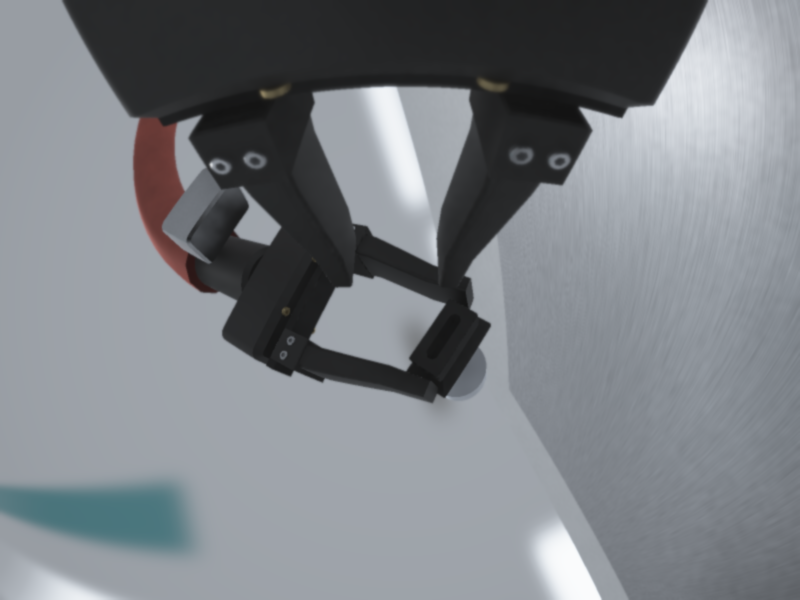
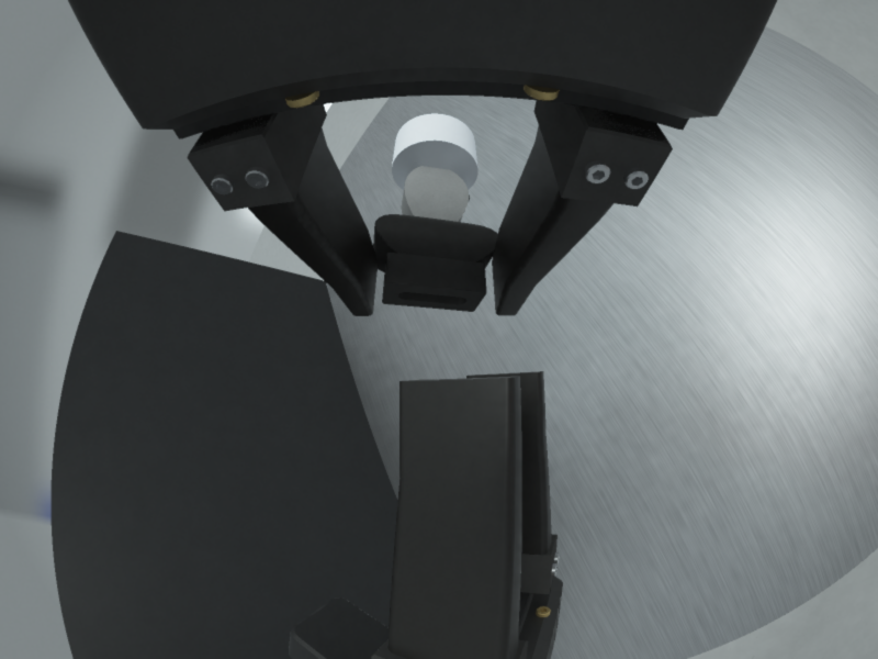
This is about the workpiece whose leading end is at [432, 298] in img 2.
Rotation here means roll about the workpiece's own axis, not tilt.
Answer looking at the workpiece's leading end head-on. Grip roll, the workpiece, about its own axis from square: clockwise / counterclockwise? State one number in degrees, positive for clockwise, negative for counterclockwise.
12
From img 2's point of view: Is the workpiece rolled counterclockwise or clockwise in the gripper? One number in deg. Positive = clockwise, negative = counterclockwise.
12
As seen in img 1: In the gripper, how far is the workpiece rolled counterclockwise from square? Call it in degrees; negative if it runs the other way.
-12
